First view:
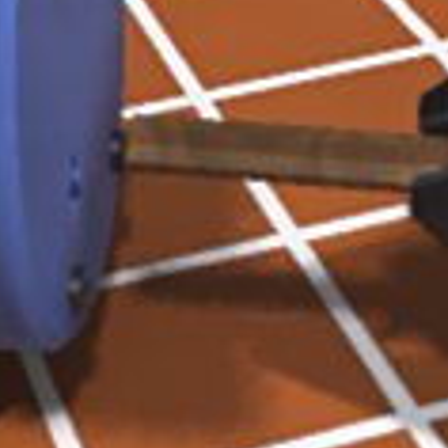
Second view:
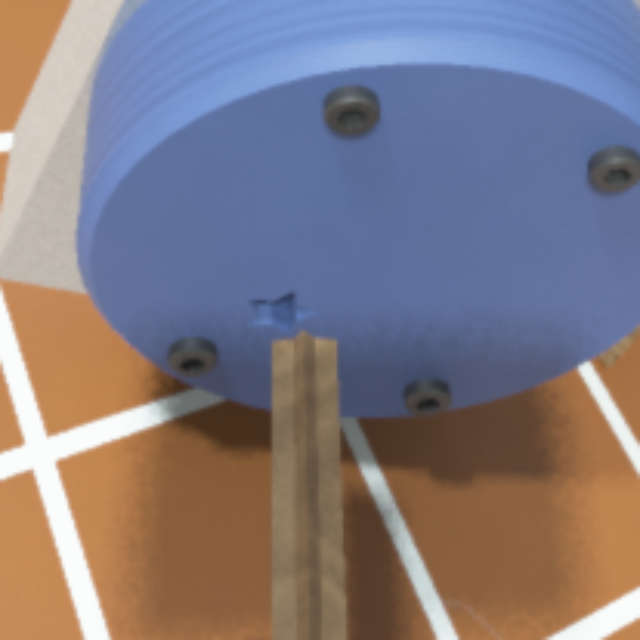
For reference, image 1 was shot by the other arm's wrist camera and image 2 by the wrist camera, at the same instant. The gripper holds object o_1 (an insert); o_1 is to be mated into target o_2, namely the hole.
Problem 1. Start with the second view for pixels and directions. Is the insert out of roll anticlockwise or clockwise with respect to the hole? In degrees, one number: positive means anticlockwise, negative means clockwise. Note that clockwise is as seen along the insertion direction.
+22
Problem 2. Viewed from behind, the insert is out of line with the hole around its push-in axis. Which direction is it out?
Counterclockwise
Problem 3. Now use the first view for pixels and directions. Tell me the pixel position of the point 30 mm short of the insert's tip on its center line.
(369, 161)
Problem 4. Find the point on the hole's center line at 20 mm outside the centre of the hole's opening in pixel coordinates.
(231, 189)
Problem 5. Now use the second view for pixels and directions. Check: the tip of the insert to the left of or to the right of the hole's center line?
right
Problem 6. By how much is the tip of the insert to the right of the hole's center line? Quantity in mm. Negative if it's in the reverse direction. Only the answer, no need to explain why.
+2.9
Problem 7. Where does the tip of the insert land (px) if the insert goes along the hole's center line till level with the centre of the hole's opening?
(301, 284)
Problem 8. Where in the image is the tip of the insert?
(304, 344)
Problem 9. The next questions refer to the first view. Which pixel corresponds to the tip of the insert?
(129, 142)
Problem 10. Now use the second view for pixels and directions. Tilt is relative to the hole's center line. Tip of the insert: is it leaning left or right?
Right.
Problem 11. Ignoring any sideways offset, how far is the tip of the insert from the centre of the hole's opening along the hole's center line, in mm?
7.4 mm
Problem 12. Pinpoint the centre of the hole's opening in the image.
(279, 312)
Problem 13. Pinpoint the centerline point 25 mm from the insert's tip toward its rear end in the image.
(308, 591)
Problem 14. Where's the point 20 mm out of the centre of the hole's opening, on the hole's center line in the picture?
(284, 486)
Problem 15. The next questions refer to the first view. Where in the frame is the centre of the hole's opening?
(75, 185)
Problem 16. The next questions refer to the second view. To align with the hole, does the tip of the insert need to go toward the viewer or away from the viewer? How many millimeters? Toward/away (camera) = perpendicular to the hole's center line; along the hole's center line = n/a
away, 5.9 mm
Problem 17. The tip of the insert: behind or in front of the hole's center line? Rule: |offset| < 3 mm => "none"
in front
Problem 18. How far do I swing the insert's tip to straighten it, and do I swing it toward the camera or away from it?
3°, away from the camera
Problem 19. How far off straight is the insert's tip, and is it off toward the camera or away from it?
3°, toward the camera
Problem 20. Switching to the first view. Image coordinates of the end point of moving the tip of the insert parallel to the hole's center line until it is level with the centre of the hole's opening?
(72, 140)
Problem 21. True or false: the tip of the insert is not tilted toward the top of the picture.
False
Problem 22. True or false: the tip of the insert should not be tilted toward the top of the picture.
True
